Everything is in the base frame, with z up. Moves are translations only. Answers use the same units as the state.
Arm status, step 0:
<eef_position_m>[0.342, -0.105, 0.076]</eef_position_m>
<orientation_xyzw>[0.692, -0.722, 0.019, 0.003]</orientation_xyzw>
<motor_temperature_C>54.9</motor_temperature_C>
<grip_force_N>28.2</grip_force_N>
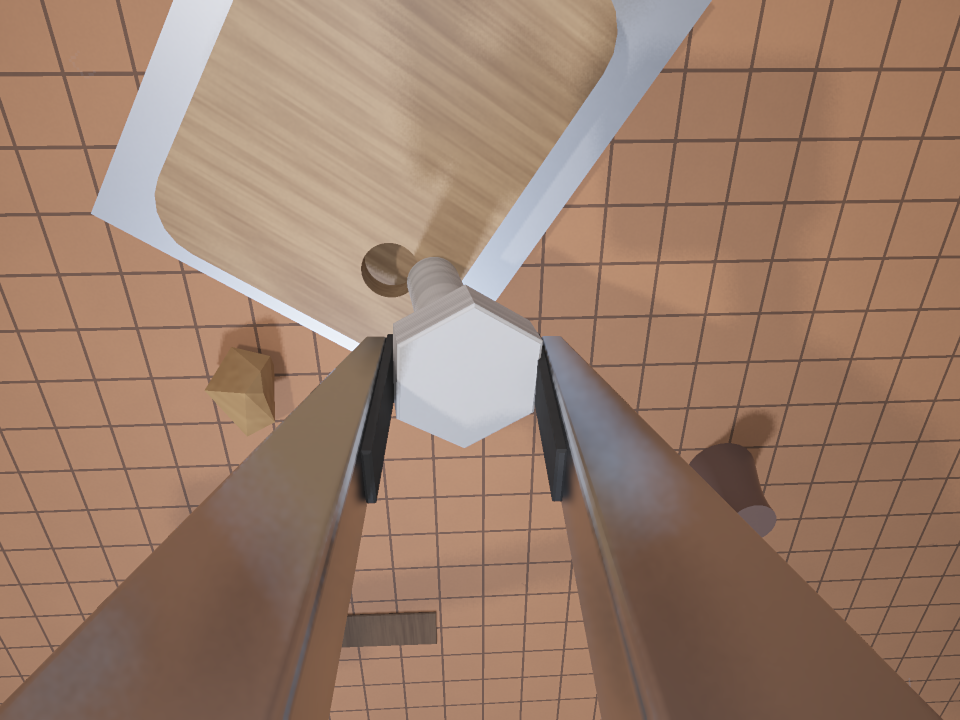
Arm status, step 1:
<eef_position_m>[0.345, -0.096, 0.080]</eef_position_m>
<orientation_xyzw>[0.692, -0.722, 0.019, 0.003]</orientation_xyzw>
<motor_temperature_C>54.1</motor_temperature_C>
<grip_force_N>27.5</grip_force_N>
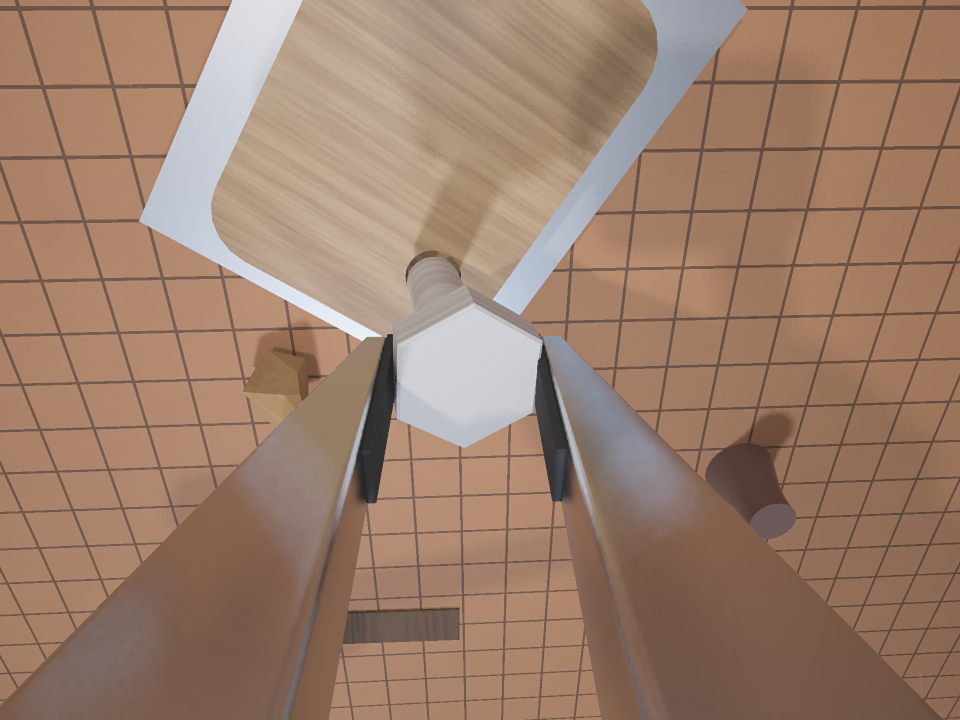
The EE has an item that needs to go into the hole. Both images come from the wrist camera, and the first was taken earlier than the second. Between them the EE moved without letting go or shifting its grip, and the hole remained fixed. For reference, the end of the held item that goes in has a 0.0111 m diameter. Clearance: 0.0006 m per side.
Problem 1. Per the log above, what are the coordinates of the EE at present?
[0.345, -0.096, 0.080]
